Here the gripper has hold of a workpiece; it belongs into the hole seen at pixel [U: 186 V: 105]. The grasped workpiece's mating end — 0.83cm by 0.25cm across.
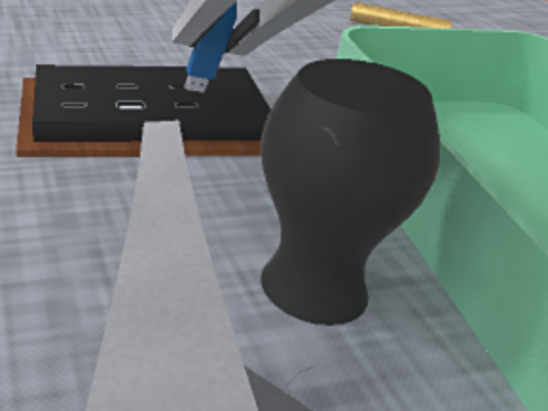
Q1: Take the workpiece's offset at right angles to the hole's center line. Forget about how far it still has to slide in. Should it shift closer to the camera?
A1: No
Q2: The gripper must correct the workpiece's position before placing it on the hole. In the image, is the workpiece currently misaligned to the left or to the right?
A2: To the right
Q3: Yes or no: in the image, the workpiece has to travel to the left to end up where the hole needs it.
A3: Yes
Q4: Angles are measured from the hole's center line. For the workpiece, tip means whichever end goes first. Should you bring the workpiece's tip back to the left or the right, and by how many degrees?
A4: The right, 12°
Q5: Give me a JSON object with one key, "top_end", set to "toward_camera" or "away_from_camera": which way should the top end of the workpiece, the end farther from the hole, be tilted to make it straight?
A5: {"top_end": "away_from_camera"}
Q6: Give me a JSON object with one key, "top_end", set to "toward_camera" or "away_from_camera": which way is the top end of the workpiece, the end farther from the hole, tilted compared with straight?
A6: {"top_end": "toward_camera"}
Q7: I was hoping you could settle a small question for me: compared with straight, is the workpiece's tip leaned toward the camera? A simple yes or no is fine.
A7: No
